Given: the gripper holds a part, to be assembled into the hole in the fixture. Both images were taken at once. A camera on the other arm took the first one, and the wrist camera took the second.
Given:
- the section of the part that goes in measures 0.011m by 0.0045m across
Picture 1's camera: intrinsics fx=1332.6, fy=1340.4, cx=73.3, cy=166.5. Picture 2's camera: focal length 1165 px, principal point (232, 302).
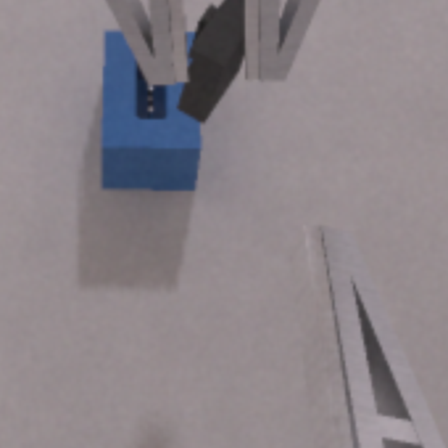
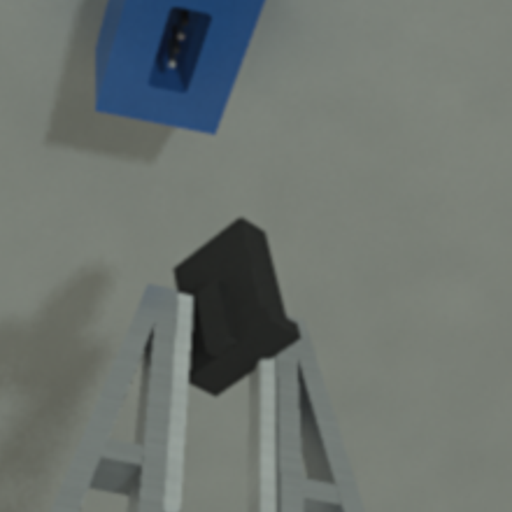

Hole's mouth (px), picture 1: (151, 87)
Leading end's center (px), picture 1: (208, 89)
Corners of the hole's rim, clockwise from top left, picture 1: (136, 57), (167, 57), (167, 119), (135, 118)
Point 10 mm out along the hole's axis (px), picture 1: (153, 51)
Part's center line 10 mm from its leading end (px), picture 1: (221, 50)
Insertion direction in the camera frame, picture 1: [0.01, 0.49, 0.87]
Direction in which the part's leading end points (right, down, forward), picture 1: [-0.09, 0.48, 0.88]
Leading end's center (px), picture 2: (218, 249)
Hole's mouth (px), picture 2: (179, 51)
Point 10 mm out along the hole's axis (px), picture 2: (182, 103)
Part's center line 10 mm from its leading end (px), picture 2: (232, 315)
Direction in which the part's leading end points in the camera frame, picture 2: [-0.16, -0.75, 0.64]
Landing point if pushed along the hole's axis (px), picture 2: (209, 144)
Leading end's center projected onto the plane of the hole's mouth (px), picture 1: (199, 157)

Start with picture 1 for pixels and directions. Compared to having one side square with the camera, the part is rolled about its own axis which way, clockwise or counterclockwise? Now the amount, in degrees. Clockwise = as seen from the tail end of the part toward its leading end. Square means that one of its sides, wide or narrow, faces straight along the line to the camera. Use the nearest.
13° clockwise

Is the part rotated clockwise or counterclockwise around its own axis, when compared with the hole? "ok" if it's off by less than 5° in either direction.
Clockwise

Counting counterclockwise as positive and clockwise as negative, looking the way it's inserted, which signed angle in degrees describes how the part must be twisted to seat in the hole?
30°

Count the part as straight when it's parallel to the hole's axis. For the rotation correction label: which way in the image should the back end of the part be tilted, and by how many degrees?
Left, 6°

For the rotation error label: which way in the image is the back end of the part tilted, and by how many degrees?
Right, 6°

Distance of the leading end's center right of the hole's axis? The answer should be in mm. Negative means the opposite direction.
8.4

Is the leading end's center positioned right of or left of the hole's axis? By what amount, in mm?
8.4 mm right

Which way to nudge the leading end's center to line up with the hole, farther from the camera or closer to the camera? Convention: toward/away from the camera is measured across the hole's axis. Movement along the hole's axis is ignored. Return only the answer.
Farther

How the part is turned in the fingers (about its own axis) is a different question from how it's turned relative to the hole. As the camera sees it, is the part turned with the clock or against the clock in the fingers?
with

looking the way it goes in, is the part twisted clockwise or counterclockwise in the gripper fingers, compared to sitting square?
clockwise

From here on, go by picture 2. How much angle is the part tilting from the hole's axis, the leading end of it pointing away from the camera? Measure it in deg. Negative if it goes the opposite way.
-3

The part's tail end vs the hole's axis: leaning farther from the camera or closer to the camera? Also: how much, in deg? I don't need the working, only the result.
3° farther

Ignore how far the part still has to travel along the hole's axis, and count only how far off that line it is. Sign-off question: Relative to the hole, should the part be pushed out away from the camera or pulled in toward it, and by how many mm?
In toward the camera, 14.2 mm

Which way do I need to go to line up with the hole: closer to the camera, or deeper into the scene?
Closer to the camera.
